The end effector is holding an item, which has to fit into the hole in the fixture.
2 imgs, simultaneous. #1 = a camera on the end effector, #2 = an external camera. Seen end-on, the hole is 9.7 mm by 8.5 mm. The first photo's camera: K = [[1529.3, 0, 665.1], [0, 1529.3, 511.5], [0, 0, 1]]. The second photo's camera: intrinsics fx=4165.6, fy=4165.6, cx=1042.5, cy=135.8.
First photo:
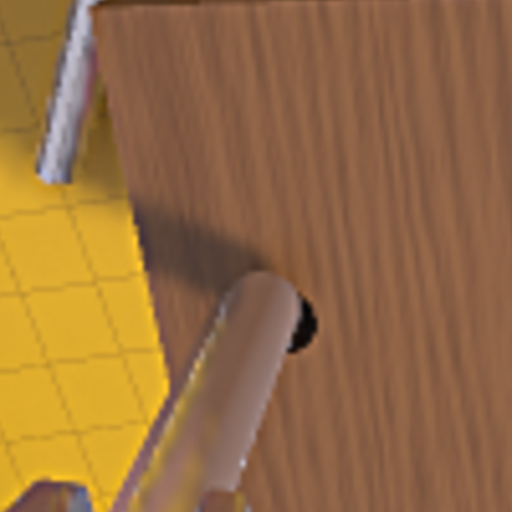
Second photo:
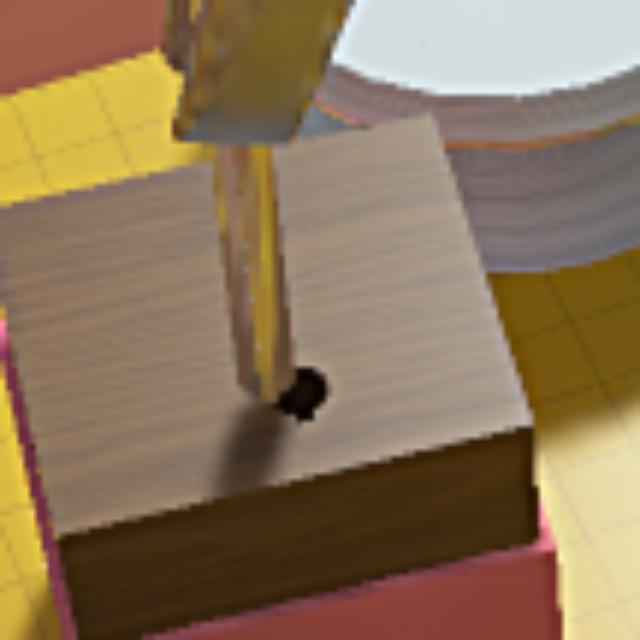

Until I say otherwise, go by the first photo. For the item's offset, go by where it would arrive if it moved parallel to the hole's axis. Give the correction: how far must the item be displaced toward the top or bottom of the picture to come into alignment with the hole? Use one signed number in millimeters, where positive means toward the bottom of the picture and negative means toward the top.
+4.1 mm
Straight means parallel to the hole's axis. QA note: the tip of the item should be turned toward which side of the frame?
Right
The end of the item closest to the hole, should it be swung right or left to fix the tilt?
It should be swung right.
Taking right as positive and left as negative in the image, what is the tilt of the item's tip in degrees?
-4.0°
